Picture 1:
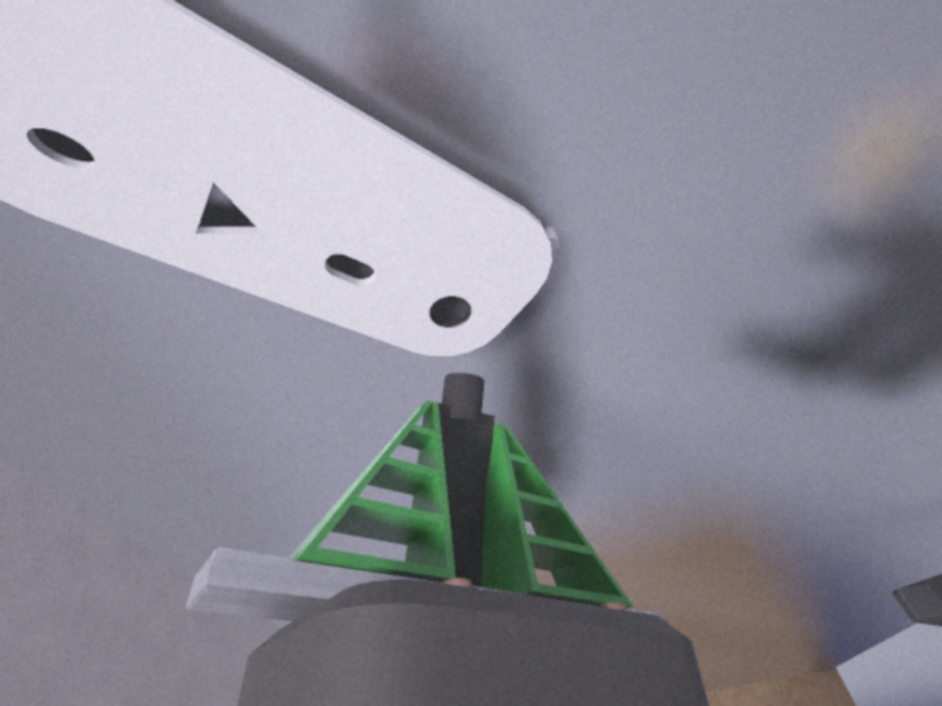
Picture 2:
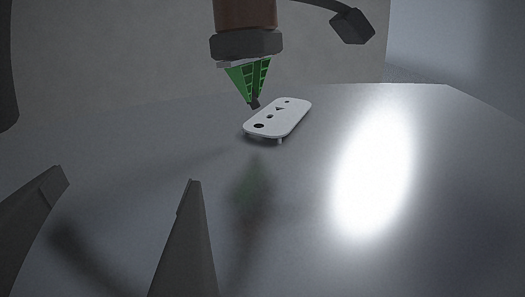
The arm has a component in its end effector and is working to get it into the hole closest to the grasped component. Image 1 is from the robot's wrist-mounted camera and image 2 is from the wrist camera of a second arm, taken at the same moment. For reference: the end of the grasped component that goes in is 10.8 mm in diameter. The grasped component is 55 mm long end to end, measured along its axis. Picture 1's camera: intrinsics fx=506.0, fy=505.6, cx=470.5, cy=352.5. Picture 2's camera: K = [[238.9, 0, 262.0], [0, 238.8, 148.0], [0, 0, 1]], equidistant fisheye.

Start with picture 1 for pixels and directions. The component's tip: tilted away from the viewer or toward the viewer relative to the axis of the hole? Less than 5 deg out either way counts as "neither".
Toward
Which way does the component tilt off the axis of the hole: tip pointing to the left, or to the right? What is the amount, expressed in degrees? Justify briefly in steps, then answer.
Tip at [464, 378]
30 mm back along its center line: [452, 493]
If it were straight, that would be at [479, 478]
The difference has a component of 29.5 px to the left
At about 4.19 px/mm, that's 29.5 / 4.19 = 7.0 mm
Its tail end leans asin(7.0 / 30) = 13° that way, so its tip points to the right
=> Right, 13 deg
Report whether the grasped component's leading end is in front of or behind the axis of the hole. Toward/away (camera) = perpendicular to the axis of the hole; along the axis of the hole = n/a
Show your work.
Picture 1: tip at [464, 378], hole at [450, 312]
Picture 2: tip at [256, 107], hole at [258, 125]
Let g be the gap along the axis, d the offset away from picture 1's camera, and s the offset to the right in picture 1
s ≈ 1.4 mm
In picture 1 it looks 18.0 mm out along the axis: 0.68 g + 0.74 d - 0.01 s = 18.0
In picture 2 it looks 20.5 mm out along the axis: 0.9 g - 0.09 d - 0.42 s = 20.5
Solving: g = 23.7 mm, d = 2.6 mm
=> Behind
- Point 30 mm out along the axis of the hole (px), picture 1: [461, 391]
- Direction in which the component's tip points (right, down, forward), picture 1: [0.10, -0.94, 0.32]
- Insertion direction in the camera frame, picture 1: [-0.12, -0.73, 0.68]
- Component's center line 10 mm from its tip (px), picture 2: [252, 100]
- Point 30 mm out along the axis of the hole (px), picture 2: [258, 101]
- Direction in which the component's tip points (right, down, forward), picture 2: [0.44, 0.83, 0.33]
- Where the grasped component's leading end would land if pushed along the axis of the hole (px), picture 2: [256, 126]
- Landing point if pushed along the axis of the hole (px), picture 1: [456, 318]
